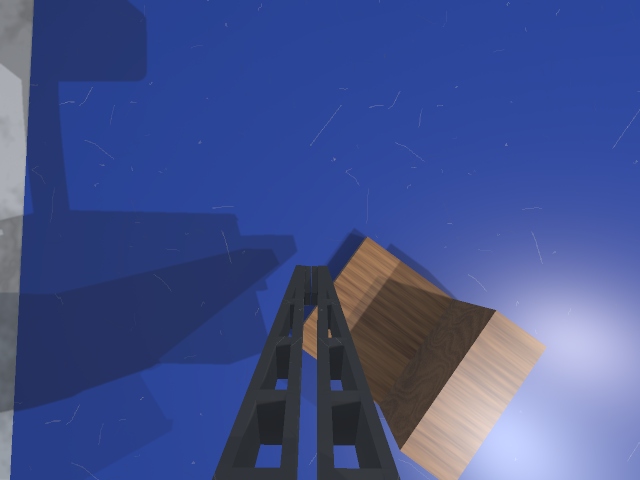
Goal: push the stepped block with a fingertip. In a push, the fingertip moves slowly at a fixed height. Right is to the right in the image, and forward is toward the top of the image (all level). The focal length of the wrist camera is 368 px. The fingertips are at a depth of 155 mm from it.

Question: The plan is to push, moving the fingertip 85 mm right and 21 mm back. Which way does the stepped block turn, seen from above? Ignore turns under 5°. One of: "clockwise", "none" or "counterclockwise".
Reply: clockwise

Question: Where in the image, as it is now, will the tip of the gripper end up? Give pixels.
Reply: [512, 322]

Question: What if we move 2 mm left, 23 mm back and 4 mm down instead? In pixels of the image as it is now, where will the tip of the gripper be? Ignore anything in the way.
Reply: [307, 325]

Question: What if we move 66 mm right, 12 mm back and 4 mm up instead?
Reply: [471, 302]

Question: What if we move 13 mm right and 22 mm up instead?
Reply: [346, 273]

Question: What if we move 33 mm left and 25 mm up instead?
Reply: [217, 274]

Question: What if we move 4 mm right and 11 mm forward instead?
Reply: [321, 247]
